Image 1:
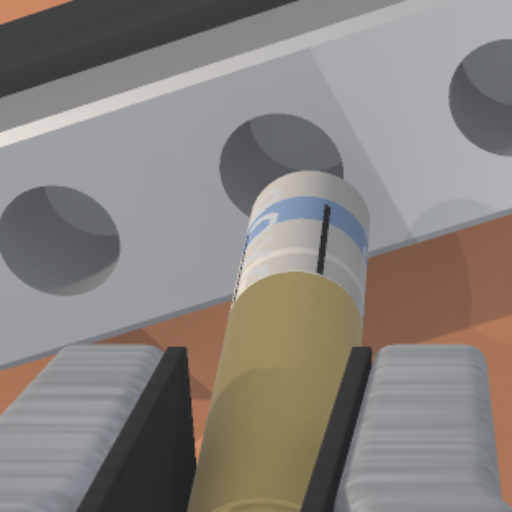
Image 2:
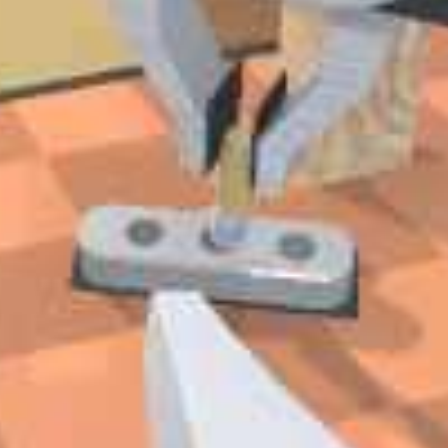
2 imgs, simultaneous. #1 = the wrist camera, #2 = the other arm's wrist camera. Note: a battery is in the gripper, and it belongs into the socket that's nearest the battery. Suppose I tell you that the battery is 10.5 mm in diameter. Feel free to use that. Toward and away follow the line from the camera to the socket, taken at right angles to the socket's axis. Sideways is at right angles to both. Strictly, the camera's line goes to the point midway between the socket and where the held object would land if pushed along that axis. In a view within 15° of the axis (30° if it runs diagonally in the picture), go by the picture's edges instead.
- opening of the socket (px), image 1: (281, 171)
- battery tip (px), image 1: (310, 220)
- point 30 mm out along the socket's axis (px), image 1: (202, 337)
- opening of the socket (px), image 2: (219, 239)
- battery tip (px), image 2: (228, 235)
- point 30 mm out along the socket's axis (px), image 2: (222, 169)
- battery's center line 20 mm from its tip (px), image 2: (235, 193)
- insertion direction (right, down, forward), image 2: [0.11, 0.73, 0.68]
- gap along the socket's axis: 5.9 mm
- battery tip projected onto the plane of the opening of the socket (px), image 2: (227, 248)
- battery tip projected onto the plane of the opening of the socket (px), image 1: (322, 192)
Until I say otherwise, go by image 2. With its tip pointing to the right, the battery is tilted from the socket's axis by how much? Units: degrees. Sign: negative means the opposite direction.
-4
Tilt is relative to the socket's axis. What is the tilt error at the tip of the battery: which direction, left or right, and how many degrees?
Left, 4°
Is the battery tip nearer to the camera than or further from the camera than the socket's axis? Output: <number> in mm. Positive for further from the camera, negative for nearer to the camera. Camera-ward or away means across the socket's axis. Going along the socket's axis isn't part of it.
-3.3
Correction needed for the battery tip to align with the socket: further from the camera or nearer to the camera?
further
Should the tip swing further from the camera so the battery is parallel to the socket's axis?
no
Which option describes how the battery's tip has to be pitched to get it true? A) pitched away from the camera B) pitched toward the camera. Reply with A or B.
B
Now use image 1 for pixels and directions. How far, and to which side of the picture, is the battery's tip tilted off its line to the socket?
7° to the left
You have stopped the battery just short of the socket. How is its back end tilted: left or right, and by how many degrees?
Right, 7°
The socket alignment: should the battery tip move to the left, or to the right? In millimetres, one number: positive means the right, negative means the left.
-4.2
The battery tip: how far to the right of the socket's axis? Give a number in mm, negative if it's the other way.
+4.2
